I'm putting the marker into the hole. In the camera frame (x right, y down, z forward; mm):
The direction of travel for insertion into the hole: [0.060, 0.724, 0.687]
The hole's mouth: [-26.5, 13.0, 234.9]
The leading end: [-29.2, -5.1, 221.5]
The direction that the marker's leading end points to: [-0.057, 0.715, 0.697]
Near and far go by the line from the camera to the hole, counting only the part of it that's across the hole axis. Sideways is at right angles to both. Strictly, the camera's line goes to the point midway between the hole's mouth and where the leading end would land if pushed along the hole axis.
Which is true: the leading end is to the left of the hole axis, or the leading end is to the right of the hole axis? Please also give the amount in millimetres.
Left, 1 mm

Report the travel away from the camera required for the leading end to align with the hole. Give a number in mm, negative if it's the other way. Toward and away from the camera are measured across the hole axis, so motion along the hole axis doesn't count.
-3

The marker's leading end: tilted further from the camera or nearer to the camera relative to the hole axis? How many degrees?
Further, 2°

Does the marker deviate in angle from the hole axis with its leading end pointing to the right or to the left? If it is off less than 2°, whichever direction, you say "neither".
Left
